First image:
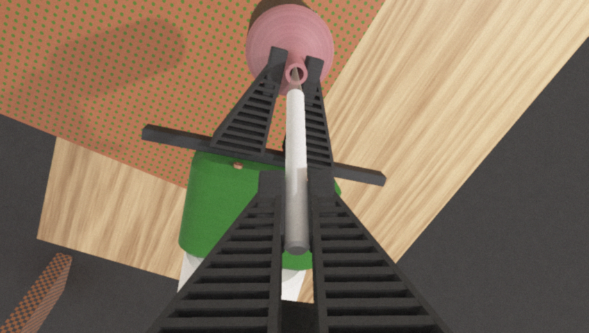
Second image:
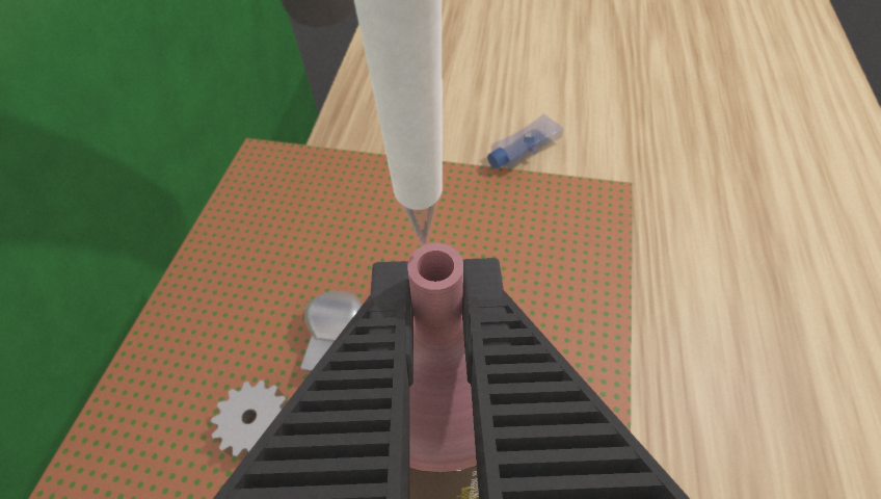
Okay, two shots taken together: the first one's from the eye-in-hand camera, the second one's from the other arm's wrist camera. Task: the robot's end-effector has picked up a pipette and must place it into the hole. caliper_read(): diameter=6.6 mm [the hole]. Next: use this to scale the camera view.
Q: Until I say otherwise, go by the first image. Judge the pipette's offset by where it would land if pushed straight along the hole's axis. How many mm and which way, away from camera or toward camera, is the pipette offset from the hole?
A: 4.0 mm toward the camera.
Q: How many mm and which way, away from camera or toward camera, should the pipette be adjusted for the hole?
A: 4.0 mm away from the camera.
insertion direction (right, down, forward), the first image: [-0.08, -0.50, 0.86]
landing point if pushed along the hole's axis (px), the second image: (424, 249)
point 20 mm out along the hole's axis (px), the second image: (432, 189)
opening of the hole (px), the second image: (435, 265)
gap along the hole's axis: 2.7 mm
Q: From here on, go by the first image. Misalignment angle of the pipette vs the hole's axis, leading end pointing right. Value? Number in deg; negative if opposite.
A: +8.8
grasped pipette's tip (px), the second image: (423, 240)
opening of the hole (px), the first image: (296, 74)
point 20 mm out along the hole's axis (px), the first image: (300, 88)
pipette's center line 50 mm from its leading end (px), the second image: (403, 45)
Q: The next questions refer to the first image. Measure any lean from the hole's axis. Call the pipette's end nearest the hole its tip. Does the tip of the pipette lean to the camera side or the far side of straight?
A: It leans to the camera side, by 14.1°.
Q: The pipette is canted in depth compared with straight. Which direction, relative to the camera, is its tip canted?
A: Toward the camera
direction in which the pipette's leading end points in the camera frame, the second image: [0.01, 0.32, 0.95]
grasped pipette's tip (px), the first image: (294, 67)
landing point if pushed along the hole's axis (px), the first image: (294, 65)
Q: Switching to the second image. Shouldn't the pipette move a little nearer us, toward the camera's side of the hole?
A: Yes
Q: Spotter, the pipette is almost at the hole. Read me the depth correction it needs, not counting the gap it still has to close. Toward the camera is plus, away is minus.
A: +3.6 mm
